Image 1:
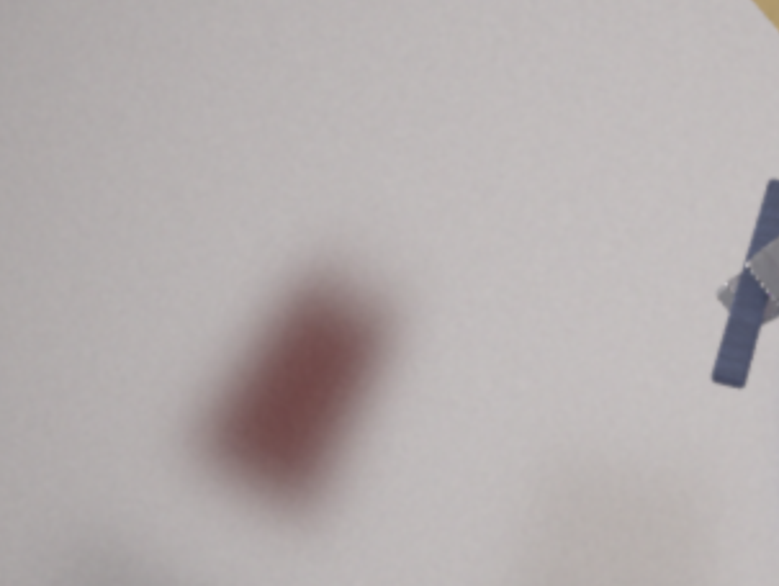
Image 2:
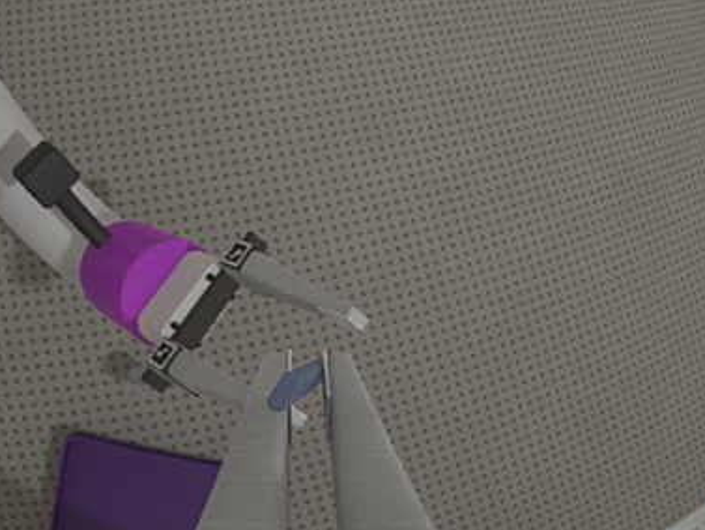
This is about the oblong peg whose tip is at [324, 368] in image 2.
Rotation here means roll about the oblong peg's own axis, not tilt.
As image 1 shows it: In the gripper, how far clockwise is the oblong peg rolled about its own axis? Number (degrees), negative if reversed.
-31
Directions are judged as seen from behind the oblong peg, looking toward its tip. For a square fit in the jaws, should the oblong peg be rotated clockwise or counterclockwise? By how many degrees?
counterclockwise, 31°
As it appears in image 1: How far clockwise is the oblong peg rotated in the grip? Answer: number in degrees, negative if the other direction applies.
-31
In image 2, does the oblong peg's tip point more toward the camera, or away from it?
away
